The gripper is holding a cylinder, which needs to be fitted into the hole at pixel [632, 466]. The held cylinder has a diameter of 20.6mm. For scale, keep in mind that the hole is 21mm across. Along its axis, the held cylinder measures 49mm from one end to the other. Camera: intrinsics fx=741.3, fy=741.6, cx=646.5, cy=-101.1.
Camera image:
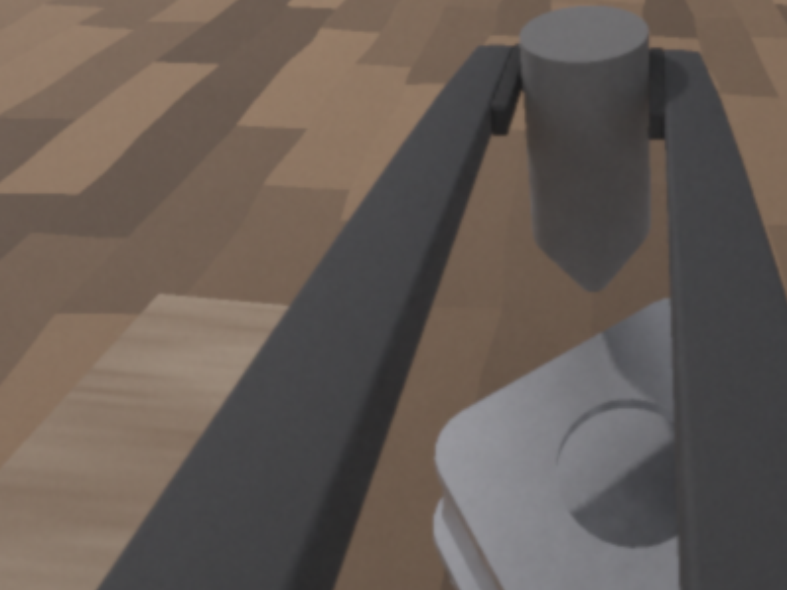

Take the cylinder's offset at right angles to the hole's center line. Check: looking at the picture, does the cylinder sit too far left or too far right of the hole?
Too far left
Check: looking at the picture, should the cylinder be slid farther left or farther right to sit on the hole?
Farther right
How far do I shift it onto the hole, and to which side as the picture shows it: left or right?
8.4 mm to the right
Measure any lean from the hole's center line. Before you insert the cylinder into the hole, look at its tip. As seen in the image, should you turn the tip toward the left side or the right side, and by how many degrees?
The left side, 5 degrees
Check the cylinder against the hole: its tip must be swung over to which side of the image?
Left
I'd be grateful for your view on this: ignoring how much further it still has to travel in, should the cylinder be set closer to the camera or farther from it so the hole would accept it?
closer
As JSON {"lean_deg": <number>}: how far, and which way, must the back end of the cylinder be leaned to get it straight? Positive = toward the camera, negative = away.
{"lean_deg": -3}
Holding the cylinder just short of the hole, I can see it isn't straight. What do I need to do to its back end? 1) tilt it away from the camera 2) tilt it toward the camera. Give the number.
1
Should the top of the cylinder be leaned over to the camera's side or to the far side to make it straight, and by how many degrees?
To the far side, 3 degrees.
